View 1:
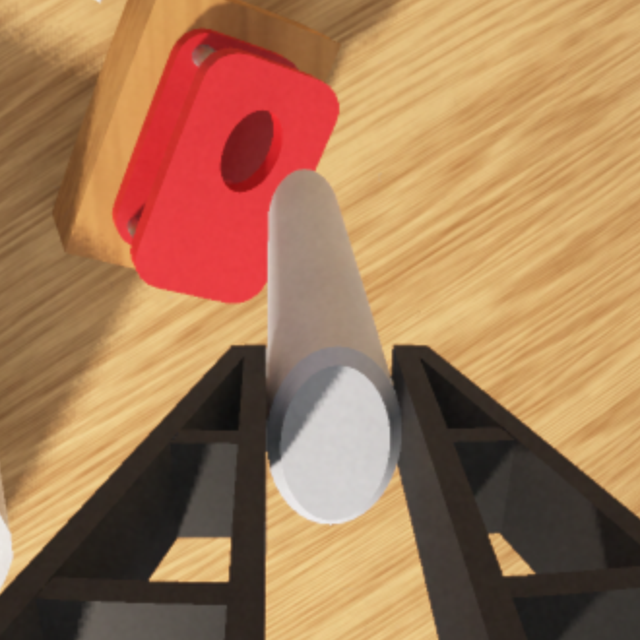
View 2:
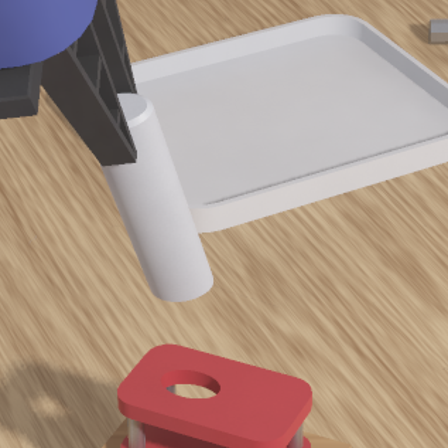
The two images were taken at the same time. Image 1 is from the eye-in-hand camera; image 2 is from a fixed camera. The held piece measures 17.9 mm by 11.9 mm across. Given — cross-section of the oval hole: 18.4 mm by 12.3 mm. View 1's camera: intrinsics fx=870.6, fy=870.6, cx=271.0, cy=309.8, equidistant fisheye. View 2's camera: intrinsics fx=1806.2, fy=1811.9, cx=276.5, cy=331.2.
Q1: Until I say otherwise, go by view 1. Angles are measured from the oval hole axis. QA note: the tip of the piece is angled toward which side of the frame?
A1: Right

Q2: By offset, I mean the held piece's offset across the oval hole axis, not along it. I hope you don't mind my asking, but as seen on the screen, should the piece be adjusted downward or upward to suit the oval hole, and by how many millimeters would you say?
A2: Downward, 1.0 mm

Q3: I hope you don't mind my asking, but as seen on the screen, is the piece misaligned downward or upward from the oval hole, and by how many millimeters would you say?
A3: Upward, 1.0 mm

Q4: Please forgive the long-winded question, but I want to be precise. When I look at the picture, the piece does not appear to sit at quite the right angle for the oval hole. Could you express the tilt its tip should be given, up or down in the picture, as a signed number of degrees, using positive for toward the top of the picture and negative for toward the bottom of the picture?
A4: +10°

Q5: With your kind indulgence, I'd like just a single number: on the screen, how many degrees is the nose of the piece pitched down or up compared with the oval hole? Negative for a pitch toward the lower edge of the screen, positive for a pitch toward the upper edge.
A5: -10°

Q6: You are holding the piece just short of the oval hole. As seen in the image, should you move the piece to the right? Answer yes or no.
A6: Yes

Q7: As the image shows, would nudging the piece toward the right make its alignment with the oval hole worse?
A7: No

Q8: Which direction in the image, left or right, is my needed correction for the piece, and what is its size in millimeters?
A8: Right, 3.3 mm

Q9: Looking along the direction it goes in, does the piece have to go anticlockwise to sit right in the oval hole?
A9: No

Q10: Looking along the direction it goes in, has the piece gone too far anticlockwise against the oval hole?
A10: Yes

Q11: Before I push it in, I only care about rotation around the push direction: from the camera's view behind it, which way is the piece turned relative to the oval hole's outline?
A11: Counterclockwise
